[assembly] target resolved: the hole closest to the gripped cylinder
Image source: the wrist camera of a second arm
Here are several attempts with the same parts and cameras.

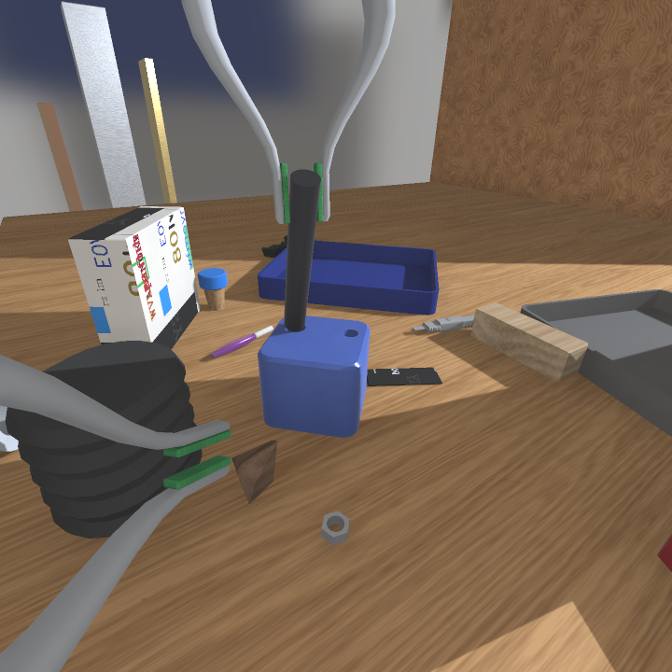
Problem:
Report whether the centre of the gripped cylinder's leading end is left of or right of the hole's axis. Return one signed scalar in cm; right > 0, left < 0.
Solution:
-0.01
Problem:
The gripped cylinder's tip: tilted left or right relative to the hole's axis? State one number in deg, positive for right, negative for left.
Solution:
-4
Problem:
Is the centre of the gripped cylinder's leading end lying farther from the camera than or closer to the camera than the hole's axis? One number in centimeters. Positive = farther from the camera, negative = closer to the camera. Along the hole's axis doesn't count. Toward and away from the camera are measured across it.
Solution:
0.00
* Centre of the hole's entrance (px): x=294, y=327
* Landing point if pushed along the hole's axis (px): x=294, y=327
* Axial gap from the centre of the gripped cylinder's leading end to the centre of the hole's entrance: 0.24 cm

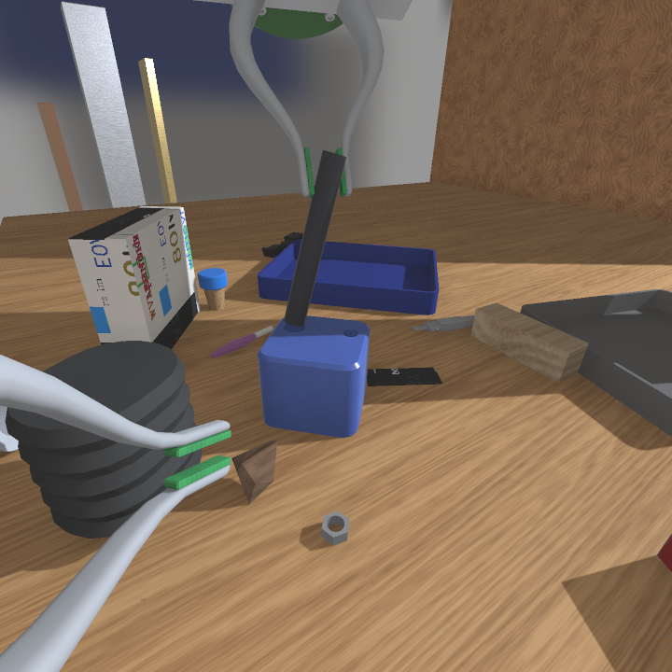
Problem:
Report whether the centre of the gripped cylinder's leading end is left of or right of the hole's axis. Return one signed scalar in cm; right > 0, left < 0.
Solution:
-0.02
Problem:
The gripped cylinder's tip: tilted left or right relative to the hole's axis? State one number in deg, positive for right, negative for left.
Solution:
-14
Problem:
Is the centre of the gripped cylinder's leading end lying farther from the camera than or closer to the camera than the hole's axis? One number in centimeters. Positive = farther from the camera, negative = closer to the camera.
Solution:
0.01
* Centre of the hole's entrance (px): x=294, y=327
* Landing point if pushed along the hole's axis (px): x=294, y=327
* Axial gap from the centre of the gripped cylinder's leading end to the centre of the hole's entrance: 0.31 cm

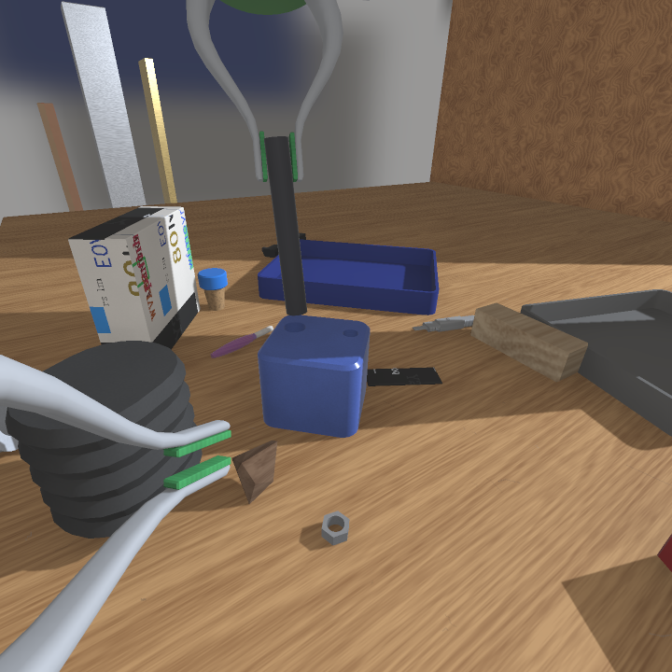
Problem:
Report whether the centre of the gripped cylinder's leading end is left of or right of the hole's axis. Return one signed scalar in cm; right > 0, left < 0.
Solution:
0.14
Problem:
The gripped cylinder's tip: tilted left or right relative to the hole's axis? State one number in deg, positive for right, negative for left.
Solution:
5
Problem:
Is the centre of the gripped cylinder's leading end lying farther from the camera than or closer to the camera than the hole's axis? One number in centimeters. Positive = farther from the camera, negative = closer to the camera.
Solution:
0.37
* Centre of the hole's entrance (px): x=294, y=327
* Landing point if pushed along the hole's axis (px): x=297, y=323
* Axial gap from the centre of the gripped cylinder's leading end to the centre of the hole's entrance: 0.68 cm

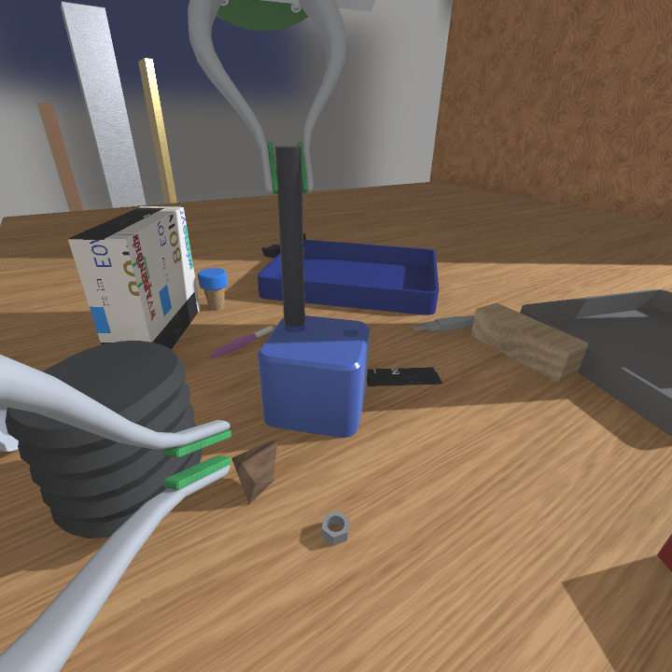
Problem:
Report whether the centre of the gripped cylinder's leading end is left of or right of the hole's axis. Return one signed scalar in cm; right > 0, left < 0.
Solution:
0.00
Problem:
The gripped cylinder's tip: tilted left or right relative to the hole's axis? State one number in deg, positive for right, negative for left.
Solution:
0
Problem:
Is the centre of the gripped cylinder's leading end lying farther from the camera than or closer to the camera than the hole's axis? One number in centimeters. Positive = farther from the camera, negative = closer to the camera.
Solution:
0.00
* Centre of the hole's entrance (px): x=294, y=327
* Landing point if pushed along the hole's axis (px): x=294, y=327
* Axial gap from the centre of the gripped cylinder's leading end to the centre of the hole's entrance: 0.32 cm

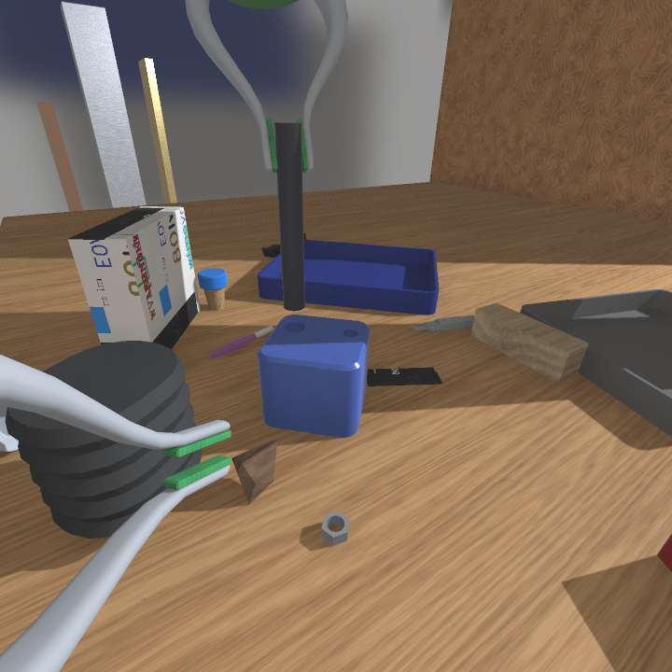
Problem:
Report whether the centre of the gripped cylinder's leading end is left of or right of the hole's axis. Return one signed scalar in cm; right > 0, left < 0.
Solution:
0.01
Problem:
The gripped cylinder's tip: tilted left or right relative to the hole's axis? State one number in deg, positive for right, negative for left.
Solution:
0
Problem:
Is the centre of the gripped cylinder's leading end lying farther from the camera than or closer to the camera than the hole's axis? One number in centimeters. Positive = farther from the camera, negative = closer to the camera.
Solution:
0.00
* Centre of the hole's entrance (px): x=294, y=327
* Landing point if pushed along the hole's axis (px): x=295, y=327
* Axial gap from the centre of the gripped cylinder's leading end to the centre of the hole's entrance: 1.19 cm

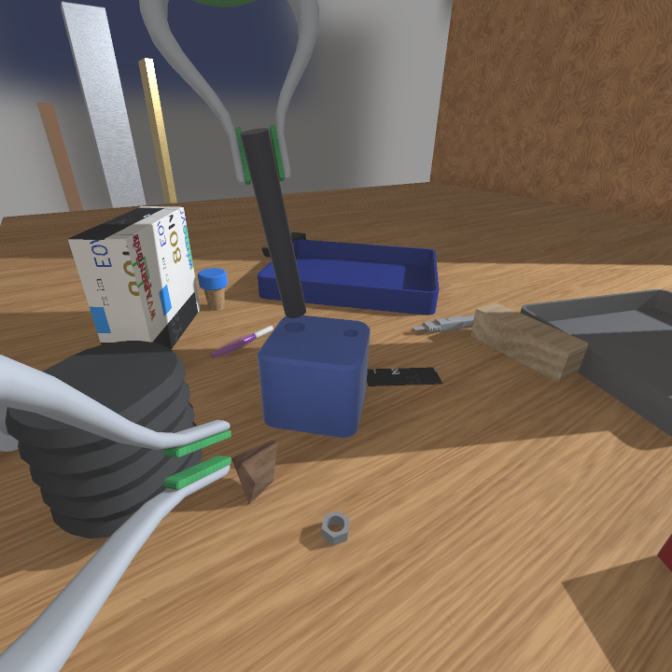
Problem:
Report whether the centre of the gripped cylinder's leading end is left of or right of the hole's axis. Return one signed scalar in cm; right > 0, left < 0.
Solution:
0.07
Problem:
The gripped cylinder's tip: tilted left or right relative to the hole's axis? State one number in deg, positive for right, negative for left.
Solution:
9
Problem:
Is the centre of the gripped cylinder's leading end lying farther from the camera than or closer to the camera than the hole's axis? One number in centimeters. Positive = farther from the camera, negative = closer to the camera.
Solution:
-0.39
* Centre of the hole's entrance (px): x=294, y=327
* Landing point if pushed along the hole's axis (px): x=296, y=330
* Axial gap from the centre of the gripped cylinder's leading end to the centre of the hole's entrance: 1.07 cm
